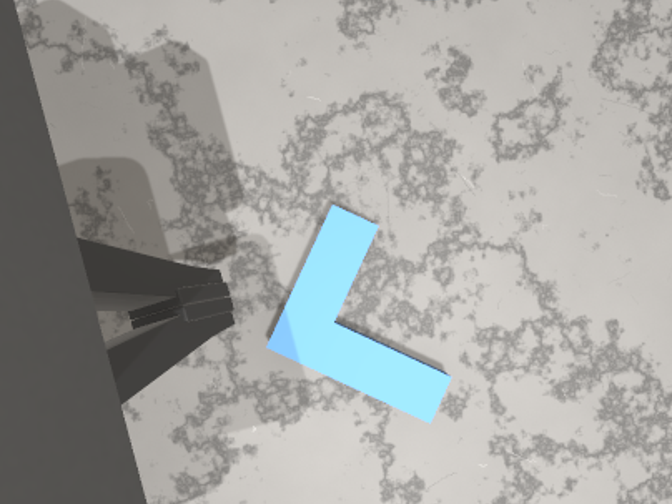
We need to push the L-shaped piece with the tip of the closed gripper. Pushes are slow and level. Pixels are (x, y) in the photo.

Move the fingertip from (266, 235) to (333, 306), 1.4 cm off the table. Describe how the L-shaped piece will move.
It slides along with almost no turn.
